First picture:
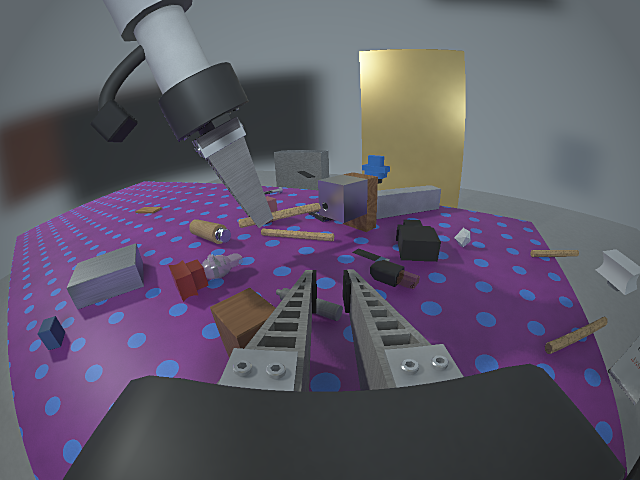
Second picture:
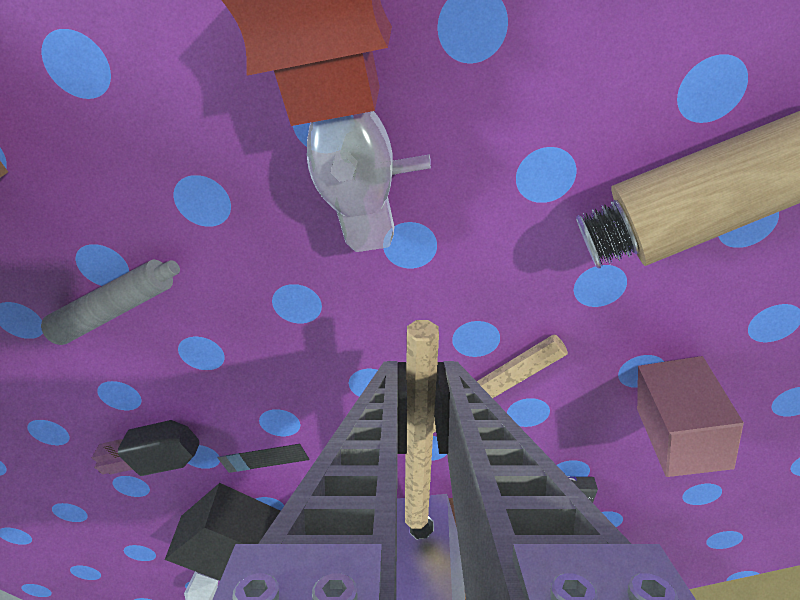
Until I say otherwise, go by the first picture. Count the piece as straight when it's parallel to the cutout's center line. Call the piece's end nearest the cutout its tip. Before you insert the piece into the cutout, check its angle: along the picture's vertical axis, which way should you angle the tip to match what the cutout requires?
Up
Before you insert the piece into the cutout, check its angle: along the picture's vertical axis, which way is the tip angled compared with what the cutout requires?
Down
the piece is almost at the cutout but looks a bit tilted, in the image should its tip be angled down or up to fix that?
its tip should be angled up.
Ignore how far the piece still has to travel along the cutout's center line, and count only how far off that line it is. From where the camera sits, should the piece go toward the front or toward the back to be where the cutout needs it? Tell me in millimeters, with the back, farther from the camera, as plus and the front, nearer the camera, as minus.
+0.9 mm
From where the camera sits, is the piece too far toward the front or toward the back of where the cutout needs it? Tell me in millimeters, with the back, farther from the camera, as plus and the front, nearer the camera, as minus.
-0.9 mm
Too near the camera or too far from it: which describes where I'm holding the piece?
Too near the camera.
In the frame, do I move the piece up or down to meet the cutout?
down
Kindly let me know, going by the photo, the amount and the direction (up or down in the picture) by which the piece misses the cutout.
Up, 1.9 mm
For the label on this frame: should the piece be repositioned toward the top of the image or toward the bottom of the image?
Bottom
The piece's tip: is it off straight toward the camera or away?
Toward, by 11°.
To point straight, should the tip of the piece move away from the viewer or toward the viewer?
away
